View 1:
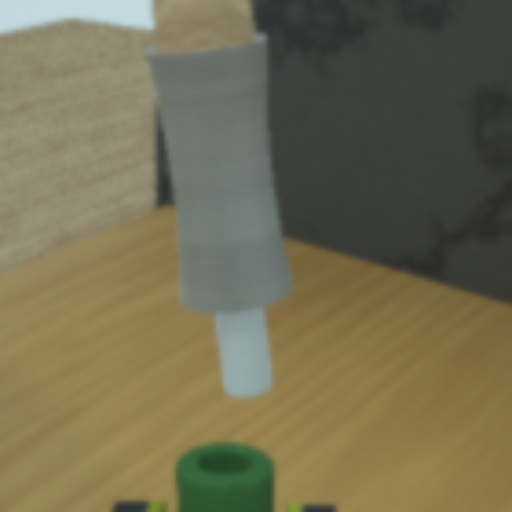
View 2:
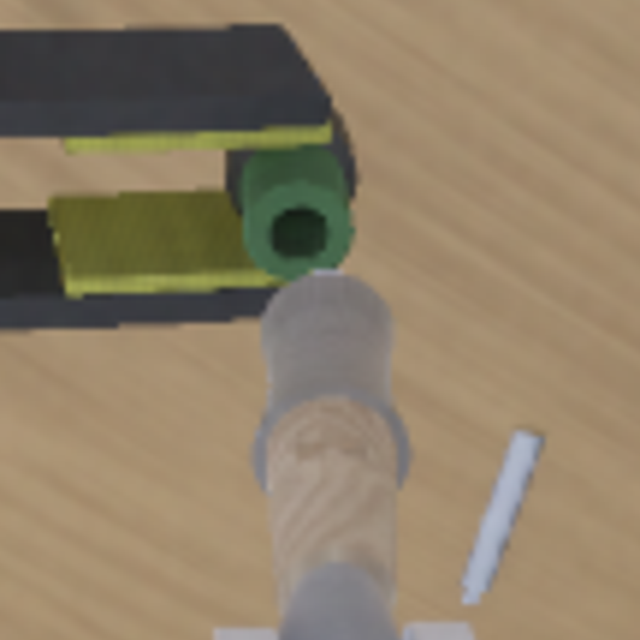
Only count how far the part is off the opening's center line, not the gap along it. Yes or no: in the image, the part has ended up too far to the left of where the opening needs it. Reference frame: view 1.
No
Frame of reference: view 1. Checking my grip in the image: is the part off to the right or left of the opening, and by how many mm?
Right, 2.5 mm
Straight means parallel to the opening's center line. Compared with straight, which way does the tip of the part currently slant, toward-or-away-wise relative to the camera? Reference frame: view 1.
Away from the camera
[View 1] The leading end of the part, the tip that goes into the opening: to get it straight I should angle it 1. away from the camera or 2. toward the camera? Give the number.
2
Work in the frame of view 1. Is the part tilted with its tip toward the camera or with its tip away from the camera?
It's tilted 3.2° with its tip away from the camera.
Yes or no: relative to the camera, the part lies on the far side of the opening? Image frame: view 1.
Yes
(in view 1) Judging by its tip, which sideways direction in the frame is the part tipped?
Right
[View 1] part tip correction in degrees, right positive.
-7.3
